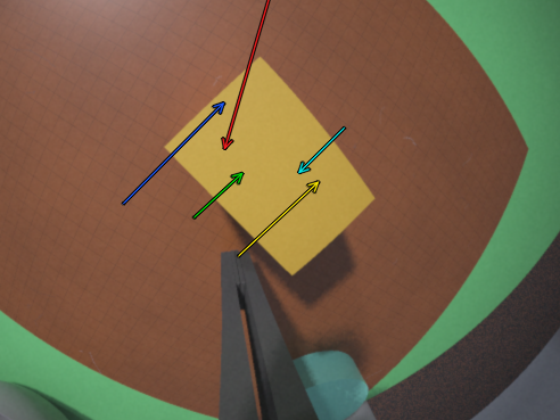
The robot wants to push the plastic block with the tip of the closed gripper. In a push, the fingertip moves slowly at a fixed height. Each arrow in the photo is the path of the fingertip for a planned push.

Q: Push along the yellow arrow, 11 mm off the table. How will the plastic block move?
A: It slides, and turns counterclockwise by about 50° (seen from above).
